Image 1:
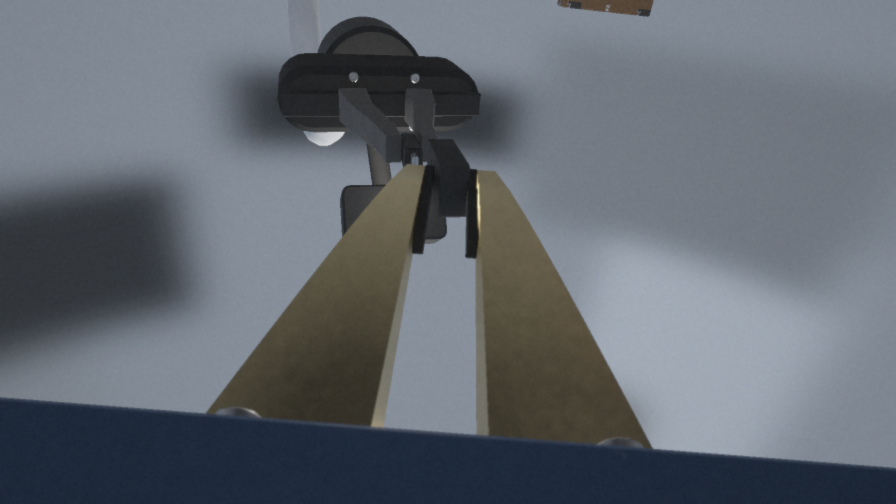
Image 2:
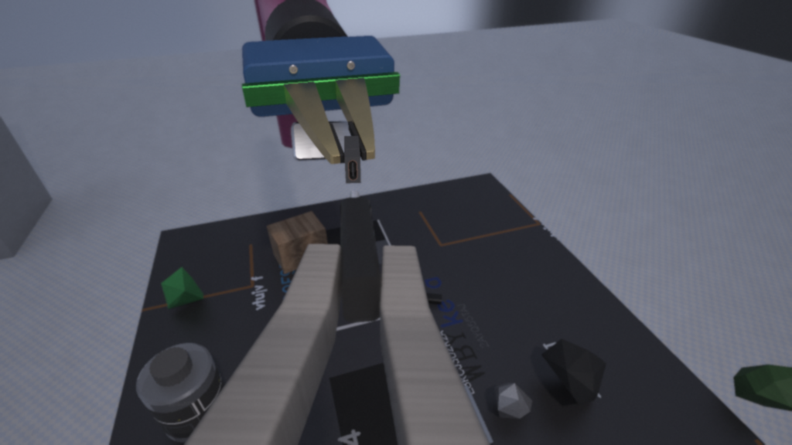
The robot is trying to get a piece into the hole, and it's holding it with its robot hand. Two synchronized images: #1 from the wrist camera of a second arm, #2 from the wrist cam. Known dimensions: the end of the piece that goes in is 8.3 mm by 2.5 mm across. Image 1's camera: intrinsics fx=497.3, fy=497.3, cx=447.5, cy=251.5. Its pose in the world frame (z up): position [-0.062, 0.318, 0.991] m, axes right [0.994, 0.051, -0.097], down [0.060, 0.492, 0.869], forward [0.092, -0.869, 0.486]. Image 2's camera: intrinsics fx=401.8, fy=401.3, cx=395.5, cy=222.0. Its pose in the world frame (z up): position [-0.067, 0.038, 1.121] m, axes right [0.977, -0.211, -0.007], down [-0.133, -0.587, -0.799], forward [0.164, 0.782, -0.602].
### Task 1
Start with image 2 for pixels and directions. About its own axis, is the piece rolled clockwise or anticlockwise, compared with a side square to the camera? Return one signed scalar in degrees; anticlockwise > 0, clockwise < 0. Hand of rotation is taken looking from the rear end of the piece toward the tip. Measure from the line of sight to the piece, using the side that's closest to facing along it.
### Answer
-2

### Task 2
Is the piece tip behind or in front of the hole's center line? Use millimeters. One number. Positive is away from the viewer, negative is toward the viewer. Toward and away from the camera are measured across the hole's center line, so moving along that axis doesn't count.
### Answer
-20.1

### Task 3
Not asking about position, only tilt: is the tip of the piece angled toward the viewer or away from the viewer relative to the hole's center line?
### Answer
away

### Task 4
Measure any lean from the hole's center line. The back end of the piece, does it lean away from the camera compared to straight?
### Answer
No

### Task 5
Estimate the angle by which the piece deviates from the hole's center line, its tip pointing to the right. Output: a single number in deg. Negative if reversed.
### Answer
-1
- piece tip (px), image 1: [415, 166]
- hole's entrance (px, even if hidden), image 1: [439, 161]
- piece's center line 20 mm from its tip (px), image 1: [411, 155]
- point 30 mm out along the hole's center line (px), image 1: [426, 134]
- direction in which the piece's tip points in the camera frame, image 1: [0.15, 0.40, -0.90]
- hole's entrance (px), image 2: [352, 170]
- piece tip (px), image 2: [354, 203]
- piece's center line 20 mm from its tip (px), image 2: [357, 242]
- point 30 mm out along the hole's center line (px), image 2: [354, 207]
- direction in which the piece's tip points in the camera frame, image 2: [-0.12, -0.51, 0.85]
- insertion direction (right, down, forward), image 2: [-0.11, -0.56, 0.82]
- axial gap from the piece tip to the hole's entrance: 60.6 mm
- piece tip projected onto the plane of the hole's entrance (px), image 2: [350, 125]
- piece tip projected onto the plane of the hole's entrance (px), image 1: [435, 230]

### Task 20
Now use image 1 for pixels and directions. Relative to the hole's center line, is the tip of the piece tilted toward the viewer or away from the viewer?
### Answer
toward

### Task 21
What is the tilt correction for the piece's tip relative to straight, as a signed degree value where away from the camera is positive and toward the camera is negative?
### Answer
+3°
